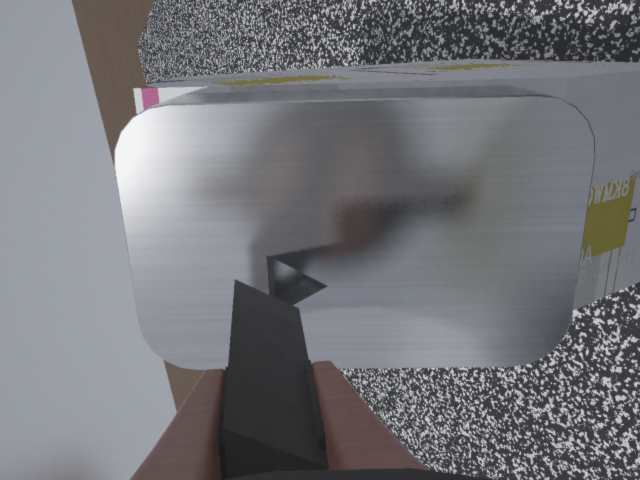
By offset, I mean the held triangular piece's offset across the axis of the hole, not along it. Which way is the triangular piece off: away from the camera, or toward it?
away

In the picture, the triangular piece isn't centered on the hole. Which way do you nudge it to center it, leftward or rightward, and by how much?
Rightward, 4.9 mm

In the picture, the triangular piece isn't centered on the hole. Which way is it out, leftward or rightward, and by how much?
Leftward, 4.9 mm

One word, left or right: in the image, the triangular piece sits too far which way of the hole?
left

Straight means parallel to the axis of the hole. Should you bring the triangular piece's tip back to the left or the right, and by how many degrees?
The right, 7°

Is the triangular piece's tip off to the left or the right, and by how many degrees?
The left, 7°

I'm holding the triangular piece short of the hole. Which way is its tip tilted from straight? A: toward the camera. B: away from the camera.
B

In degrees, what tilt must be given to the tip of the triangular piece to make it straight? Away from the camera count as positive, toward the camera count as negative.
-4°
